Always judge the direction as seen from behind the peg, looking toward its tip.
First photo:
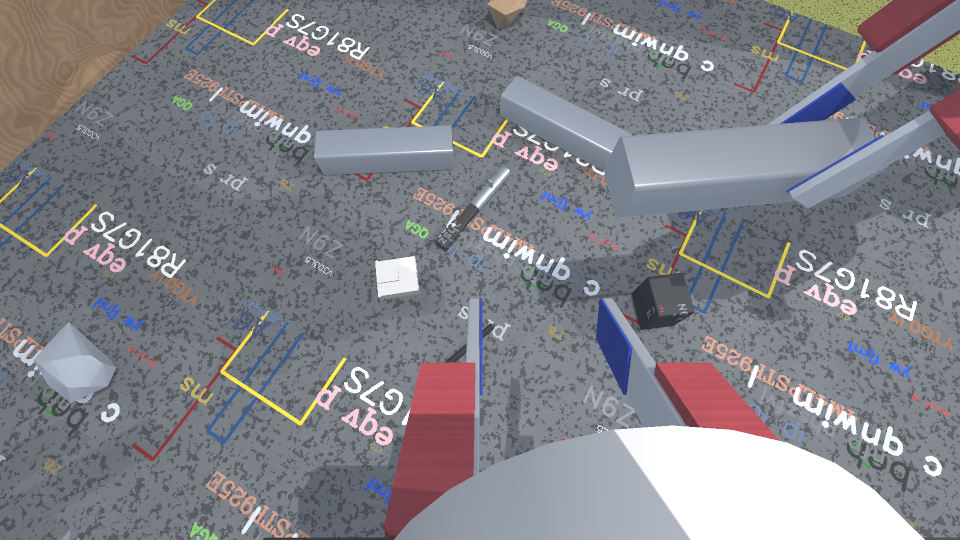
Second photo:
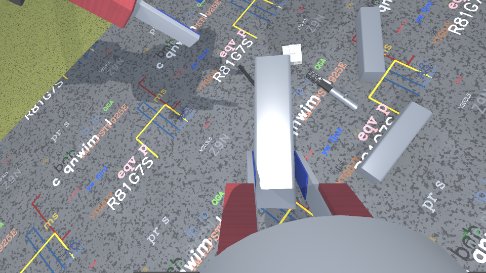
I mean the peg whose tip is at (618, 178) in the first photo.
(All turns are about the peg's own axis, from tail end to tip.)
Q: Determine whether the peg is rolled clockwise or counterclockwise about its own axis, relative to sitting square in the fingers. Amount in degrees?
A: Counterclockwise, 10 degrees
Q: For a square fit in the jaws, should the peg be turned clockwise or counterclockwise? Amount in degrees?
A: Clockwise, 10 degrees
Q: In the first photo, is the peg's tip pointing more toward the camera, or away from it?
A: Toward
